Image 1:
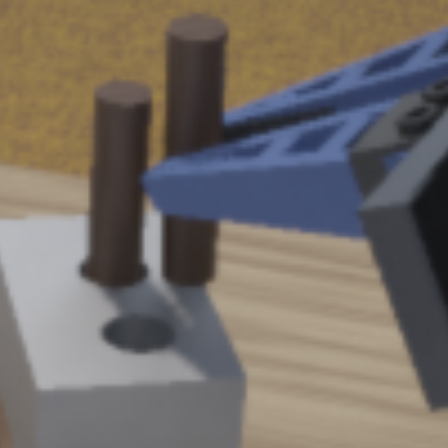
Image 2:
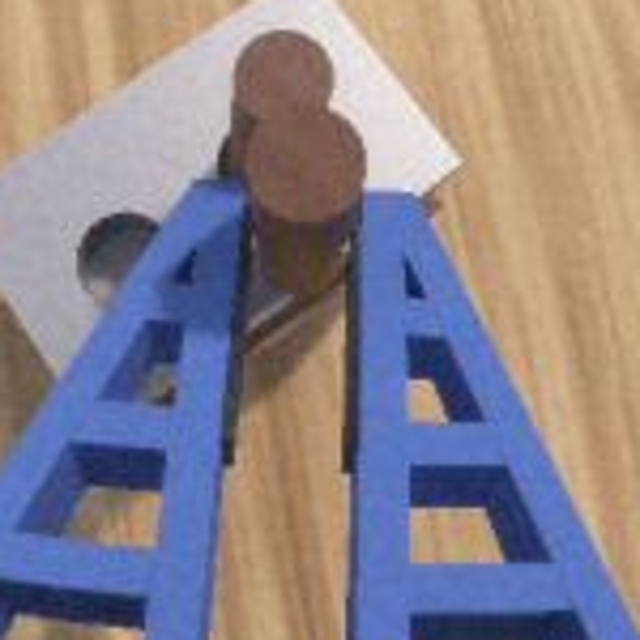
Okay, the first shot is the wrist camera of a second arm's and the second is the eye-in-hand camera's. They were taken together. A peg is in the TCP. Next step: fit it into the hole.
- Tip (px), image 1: (188, 272)
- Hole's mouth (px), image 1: (138, 333)
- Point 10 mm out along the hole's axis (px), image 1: (142, 270)
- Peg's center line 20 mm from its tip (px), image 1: (193, 150)
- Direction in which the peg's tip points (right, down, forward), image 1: [0.00, 0.83, 0.55]
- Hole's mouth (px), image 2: (125, 261)
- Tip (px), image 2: (299, 259)
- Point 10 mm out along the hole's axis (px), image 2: (117, 245)
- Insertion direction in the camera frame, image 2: [-0.08, 0.32, 0.94]
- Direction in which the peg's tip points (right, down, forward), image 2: [-0.01, 0.33, 0.94]
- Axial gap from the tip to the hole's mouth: 1.1 mm
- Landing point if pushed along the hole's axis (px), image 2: (298, 260)
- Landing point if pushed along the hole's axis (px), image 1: (188, 278)
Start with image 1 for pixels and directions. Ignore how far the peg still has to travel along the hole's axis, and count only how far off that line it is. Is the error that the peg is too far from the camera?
Yes
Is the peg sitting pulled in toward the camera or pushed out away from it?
Pushed out away from the camera, 16.7 mm.
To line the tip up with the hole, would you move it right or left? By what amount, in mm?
6.5 mm left
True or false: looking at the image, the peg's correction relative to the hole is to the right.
False
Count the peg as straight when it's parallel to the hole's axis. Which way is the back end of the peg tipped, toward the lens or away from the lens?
Toward the lens
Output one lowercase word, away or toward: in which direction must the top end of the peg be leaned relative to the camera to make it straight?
away
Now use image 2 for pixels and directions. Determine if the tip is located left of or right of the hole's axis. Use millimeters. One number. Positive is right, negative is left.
+17.9
